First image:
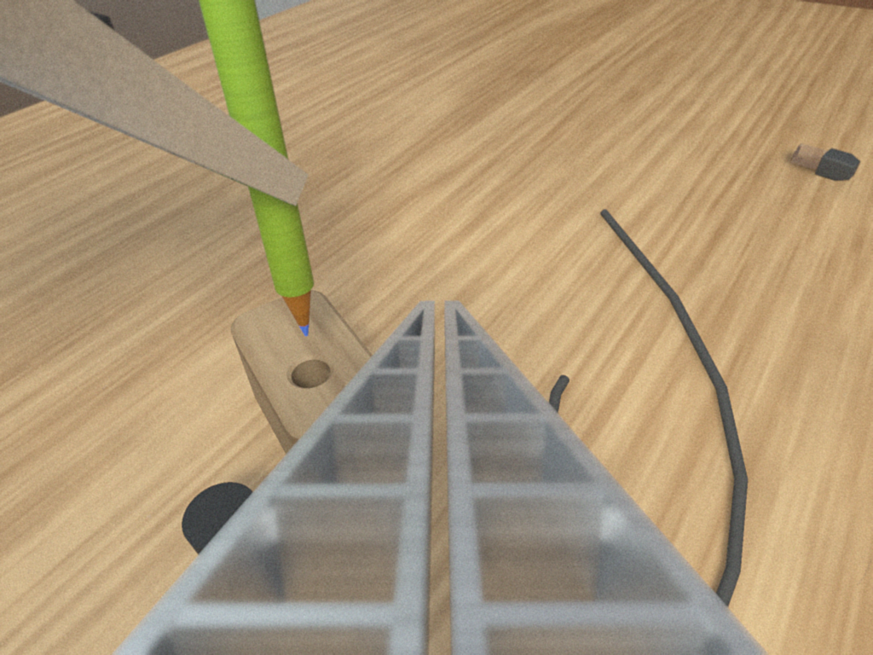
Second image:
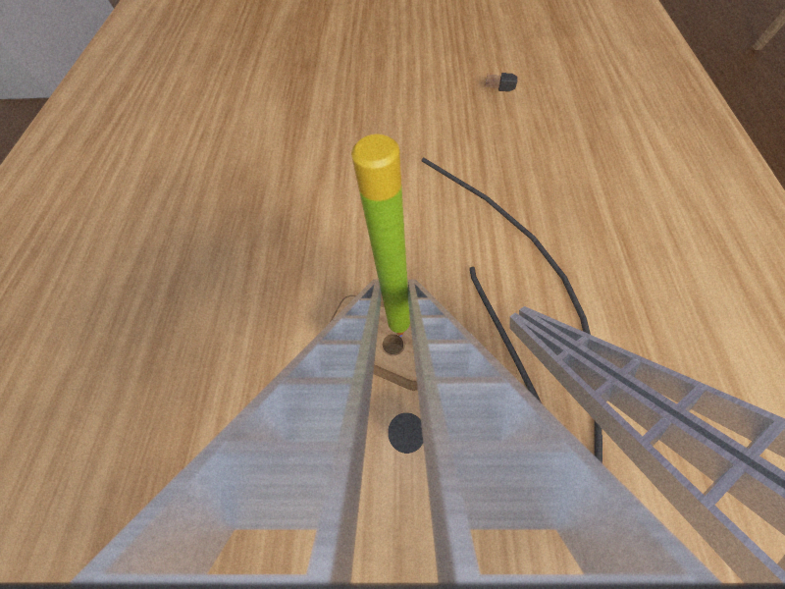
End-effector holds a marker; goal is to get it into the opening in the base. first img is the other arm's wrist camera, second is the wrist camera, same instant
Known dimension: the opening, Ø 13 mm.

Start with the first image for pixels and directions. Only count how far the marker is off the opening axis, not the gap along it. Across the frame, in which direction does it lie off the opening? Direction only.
right
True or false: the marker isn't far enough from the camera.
True
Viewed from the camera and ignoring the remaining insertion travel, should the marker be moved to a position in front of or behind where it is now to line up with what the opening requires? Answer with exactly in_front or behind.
behind
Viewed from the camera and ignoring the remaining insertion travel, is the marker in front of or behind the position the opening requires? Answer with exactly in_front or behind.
in_front
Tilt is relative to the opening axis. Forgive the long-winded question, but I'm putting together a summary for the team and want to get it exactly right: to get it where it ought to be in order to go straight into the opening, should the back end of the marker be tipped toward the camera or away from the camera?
Toward
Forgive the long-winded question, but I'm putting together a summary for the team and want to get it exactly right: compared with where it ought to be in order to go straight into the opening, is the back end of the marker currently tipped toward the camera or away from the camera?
Away
